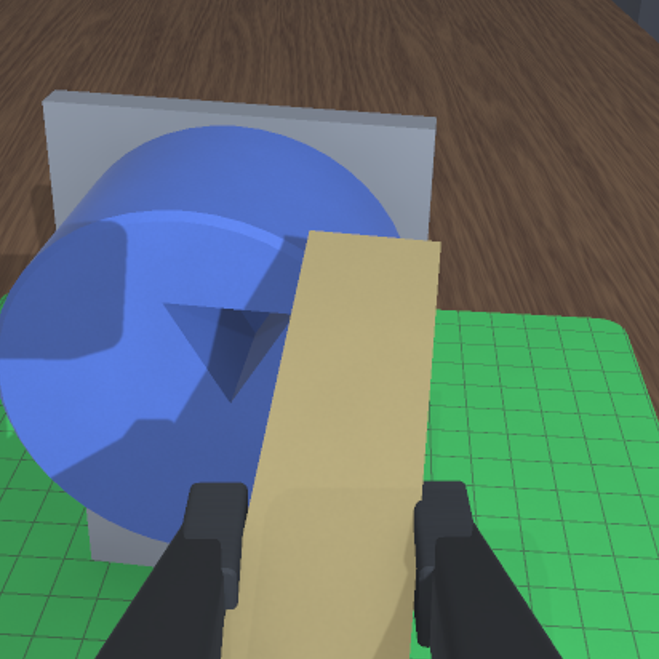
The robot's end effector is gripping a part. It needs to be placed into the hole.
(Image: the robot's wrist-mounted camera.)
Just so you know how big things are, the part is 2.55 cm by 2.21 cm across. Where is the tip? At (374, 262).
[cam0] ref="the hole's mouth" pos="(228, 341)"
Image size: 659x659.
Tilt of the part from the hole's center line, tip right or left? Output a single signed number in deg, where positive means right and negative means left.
-4
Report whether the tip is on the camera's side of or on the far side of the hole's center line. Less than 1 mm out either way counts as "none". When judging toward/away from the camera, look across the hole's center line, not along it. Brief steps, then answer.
Tip at (374, 262), hole at (228, 341)
Gap along the axis ≈ 11.0 mm
Pushed straight in, it lands at (379, 236)
Its miss has a component of 143.5 px towards the camera
Scale that way ≈ 3.94 px/mm
Offset = 143.5 / 3.94 = 36.4 mm
Answer: camera's side
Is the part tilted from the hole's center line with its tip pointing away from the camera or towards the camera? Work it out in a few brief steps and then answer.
Tip at (374, 262)
50 mm back along its center line: (342, 485)
If it were straight, that would be at (343, 423)
The difference has a component of 67.6 px away from the camera
At about 5.02 px/mm, that's 67.6 / 5.02 = 13.5 mm
Its tail end leans asin(13.5 / 50) = 16° that way, so its tip points towards the camera
Answer: towards
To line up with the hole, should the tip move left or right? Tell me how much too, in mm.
left, 24.3 mm
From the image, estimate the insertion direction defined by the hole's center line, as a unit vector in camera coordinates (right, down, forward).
[0.11, -0.42, 0.90]
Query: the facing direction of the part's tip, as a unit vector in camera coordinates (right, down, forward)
[0.11, -0.66, 0.75]
